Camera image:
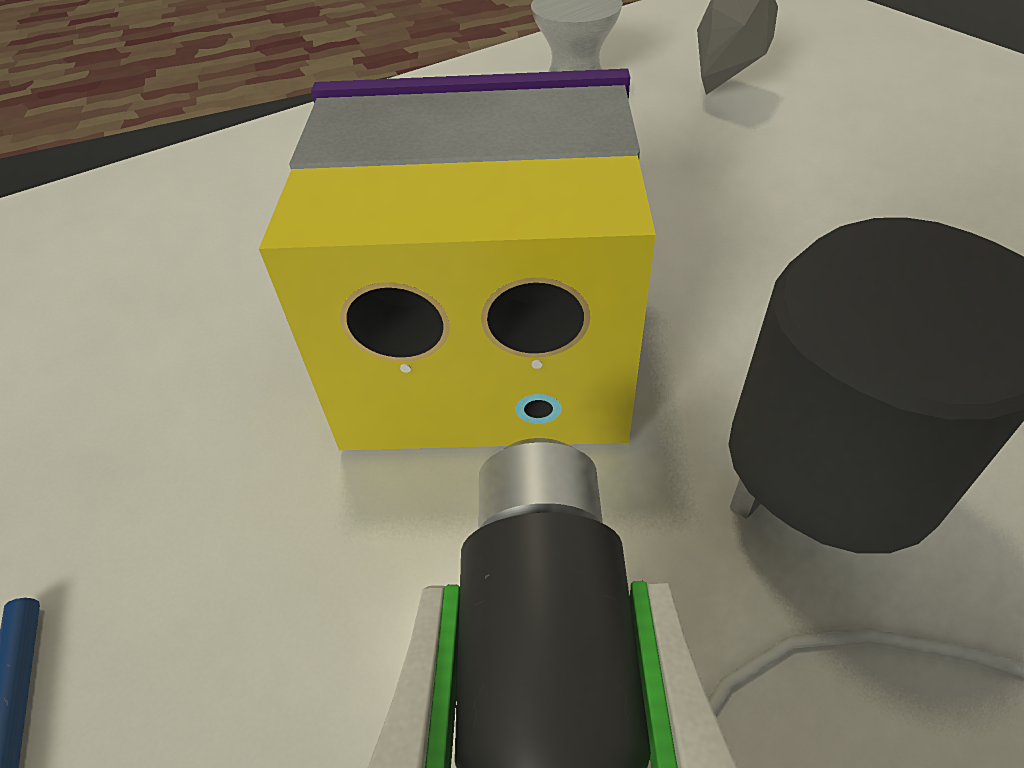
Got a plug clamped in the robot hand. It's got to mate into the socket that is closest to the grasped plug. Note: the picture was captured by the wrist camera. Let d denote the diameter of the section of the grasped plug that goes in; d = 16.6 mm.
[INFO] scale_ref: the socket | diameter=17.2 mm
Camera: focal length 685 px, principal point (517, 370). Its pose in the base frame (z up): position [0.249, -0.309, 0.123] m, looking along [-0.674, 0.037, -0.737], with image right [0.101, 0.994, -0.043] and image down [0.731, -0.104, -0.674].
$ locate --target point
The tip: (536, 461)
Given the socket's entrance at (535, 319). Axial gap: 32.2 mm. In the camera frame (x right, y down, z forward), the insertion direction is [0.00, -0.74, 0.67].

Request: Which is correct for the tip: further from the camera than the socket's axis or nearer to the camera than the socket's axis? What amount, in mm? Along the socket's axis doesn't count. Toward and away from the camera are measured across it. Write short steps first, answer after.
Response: Tip at (536, 461), socket at (535, 319)
Gap along the axis ≈ 32.2 mm
Pushed straight in, it lands at (533, 308)
Its miss has a component of 11.0 px nearer to the camera
Scale that way ≈ 4.18 px/mm
Offset = 11.0 / 4.18 = 2.6 mm
Answer: nearer, 2.6 mm
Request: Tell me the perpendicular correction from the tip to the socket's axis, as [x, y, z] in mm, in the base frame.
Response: [0.0, 0.4, -2.6]
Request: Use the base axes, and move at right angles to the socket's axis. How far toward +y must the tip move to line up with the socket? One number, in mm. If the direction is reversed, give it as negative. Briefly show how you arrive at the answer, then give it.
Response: Move to the right ≈ 0.4 mm, along [0.10, 0.99, -0.01]
Move further from the camera ≈ 2.6 mm, along [0.00, -0.01, -1.00]
y: 0.4 × 0.99 + 2.6 × -0.01 = 0.4 mm
Answer: 0.4
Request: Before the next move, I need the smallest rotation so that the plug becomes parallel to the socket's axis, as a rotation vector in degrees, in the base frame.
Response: [0, -2, -1]
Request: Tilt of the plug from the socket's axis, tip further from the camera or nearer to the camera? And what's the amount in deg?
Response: nearer, 2 degrees
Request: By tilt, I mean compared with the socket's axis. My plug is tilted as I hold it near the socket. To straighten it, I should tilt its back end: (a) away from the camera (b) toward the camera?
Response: b
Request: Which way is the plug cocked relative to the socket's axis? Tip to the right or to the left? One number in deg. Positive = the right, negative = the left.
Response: -1
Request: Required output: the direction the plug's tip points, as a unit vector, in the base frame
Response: [-1.00, 0.08, 0.03]
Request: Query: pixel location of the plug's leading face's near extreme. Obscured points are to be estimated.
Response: (536, 438)
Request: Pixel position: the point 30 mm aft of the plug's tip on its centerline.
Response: (548, 683)
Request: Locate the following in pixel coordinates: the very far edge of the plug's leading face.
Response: (537, 482)
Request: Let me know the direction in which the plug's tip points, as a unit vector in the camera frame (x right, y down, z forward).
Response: [-0.03, -0.76, 0.65]
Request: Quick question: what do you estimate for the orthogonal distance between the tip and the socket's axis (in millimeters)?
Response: 2.7 mm
